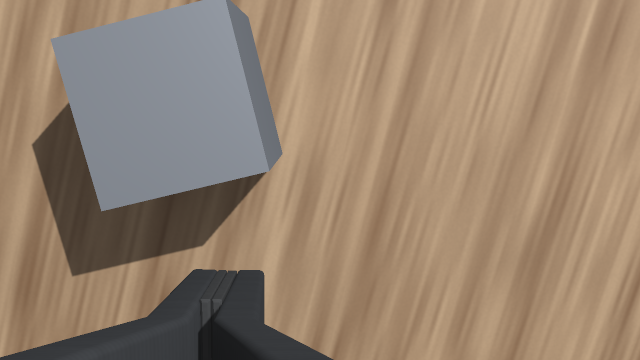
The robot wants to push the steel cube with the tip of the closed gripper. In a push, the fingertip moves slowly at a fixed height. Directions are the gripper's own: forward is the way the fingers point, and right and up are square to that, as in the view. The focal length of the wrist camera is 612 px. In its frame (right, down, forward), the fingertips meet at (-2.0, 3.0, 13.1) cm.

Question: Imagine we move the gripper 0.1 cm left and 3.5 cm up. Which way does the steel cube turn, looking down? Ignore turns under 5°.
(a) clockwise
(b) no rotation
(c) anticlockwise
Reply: c

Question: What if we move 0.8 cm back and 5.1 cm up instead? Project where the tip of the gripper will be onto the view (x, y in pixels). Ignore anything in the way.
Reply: (218, 80)

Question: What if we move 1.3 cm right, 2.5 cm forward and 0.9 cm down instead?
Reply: (293, 320)

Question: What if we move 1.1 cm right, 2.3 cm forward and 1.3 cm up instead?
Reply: (288, 236)
